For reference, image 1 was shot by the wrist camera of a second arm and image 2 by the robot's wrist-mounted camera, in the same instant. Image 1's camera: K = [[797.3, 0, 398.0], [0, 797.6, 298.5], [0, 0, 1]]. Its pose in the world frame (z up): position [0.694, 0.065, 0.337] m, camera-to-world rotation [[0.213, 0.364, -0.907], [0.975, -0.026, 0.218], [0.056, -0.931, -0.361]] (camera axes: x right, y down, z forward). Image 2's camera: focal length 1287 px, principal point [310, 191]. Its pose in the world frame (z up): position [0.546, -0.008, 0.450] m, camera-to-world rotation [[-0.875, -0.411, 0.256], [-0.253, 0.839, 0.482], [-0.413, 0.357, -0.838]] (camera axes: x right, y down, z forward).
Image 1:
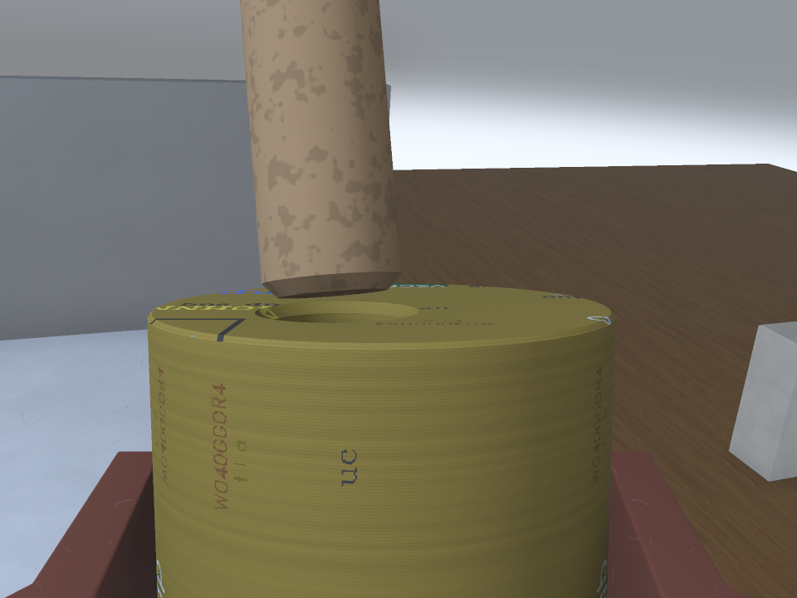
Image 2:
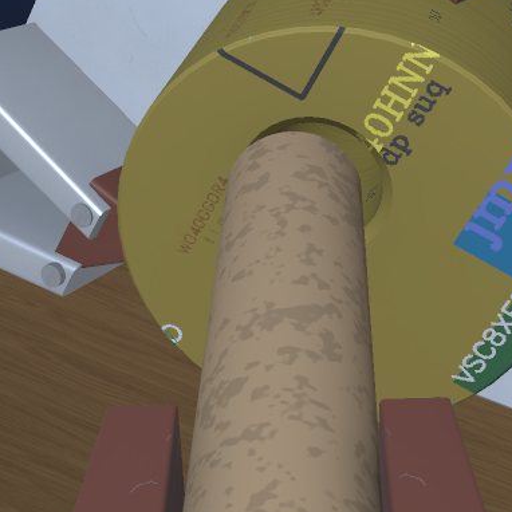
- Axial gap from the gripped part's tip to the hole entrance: 3 mm
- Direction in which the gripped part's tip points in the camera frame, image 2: [0.00, -0.46, 0.89]
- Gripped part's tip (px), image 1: [333, 293]
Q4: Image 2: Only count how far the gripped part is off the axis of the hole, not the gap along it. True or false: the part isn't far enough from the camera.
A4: True
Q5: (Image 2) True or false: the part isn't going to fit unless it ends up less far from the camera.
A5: False
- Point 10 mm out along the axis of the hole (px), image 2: [301, 222]
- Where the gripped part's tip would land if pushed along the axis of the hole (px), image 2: [297, 177]
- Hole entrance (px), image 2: [314, 189]
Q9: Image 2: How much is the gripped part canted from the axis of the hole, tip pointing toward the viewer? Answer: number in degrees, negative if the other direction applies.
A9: -3
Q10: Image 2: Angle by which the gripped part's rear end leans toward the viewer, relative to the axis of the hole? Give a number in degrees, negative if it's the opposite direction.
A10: 3
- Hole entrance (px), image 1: [337, 310]
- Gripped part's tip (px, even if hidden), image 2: [294, 186]
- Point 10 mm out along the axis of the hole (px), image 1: [336, 238]
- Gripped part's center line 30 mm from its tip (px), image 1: [315, 74]
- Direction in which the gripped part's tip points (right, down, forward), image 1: [0.08, 1.00, -0.03]
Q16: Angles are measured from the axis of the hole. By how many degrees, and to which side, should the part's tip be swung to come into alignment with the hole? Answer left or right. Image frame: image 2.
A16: 9 degrees, right
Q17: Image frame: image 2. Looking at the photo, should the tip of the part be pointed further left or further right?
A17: It should be pointed further right.
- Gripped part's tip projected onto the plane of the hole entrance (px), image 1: [333, 313]
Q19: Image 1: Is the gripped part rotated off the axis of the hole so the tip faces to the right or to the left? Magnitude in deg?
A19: Right, 4°
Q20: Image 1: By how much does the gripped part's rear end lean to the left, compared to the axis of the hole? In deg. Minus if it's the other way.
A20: 4
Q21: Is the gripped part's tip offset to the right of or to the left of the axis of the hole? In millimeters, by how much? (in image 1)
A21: Left, 1 mm
